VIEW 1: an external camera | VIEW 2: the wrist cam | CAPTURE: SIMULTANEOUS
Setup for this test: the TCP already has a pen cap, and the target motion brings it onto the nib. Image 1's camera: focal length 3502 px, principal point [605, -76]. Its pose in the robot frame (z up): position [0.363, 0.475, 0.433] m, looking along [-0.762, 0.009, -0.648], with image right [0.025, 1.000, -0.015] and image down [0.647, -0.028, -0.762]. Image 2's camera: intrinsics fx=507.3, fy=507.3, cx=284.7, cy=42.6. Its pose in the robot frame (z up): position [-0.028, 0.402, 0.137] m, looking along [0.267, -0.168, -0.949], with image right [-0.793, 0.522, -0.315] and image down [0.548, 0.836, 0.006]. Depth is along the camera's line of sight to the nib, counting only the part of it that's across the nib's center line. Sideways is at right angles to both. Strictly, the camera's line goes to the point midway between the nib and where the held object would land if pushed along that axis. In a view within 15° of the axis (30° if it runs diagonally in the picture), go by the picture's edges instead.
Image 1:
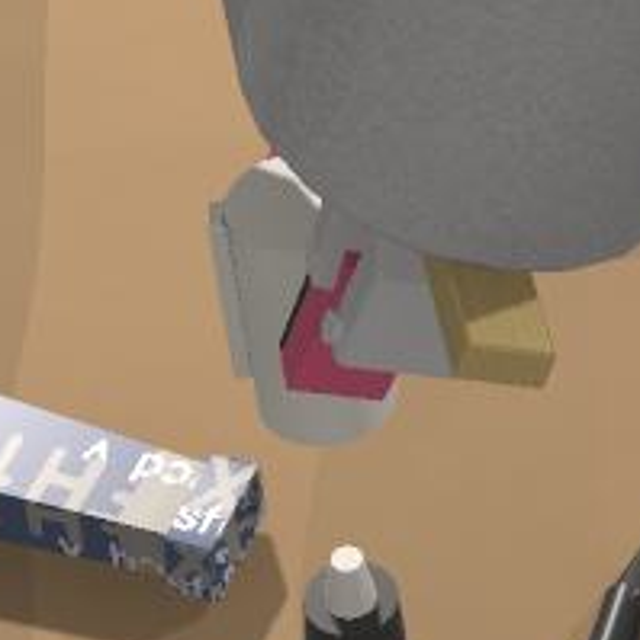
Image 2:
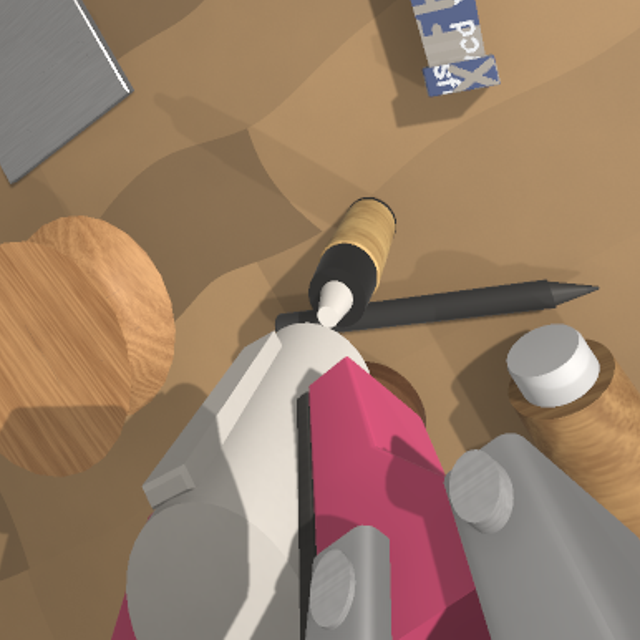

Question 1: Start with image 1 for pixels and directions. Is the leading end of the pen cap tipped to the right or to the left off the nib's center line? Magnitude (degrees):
2 deg right
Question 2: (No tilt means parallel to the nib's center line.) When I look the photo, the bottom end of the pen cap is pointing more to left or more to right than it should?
right
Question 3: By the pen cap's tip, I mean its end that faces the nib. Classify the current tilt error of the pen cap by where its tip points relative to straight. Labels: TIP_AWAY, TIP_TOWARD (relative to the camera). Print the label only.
TIP_TOWARD
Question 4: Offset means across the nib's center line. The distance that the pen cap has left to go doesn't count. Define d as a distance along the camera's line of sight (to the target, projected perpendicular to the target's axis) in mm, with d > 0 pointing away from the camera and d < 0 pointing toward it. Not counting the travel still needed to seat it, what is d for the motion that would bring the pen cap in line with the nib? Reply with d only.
-6.3
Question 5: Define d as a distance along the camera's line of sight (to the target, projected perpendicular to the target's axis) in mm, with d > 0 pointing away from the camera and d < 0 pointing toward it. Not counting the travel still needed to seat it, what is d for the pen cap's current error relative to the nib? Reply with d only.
6.3
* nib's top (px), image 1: [346, 558]
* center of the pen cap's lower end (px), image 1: [328, 397]
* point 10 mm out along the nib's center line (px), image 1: [342, 514]
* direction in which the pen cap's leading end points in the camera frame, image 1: [0.06, 0.79, 0.61]
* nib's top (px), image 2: [327, 316]
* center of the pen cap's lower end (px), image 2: [314, 384]
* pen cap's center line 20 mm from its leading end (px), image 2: [276, 473]
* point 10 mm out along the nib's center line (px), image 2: [316, 341]
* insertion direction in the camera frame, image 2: [0.32, -0.01, 0.95]
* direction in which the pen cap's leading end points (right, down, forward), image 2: [0.30, 0.06, 0.95]
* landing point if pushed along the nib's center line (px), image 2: [347, 301]
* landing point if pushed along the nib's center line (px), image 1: [340, 526]
